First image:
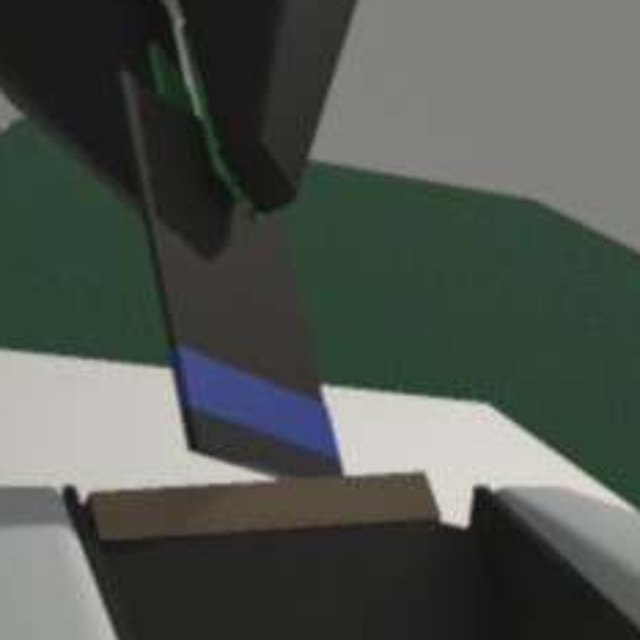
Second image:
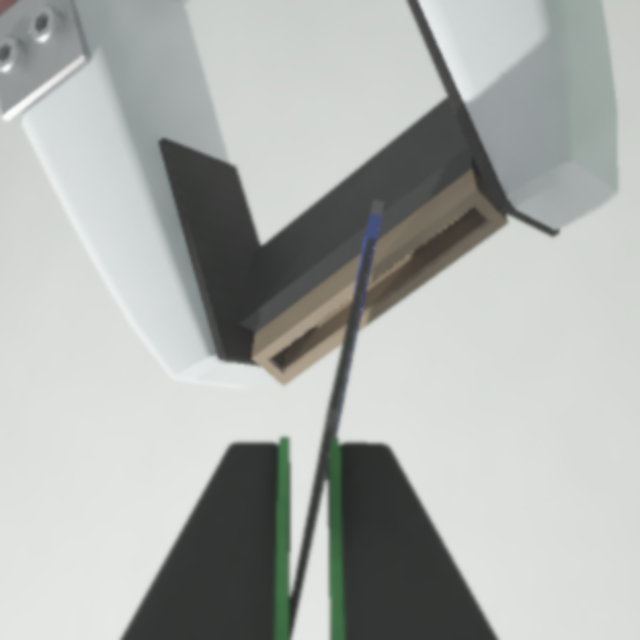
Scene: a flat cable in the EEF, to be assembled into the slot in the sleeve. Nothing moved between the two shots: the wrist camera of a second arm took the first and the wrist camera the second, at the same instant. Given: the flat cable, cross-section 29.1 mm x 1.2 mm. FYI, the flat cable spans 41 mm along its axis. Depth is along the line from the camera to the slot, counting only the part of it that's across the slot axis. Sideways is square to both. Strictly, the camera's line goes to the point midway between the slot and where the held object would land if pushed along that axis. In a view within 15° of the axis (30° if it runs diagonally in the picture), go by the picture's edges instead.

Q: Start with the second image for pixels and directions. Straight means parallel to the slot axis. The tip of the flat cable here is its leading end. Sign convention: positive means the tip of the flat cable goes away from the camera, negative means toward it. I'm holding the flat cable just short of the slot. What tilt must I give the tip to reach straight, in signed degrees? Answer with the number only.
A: -7
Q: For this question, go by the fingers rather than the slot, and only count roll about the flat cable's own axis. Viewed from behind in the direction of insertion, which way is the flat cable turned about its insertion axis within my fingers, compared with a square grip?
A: Clockwise
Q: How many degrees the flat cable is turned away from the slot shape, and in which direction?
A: 39° counterclockwise
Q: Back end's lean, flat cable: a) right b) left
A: b
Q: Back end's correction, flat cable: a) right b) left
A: a
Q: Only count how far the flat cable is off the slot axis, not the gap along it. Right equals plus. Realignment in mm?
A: 2.2 mm
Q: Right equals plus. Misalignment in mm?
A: -2.2 mm
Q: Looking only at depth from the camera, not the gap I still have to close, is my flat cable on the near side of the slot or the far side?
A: It's on the far side.
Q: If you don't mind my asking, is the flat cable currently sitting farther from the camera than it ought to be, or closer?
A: farther
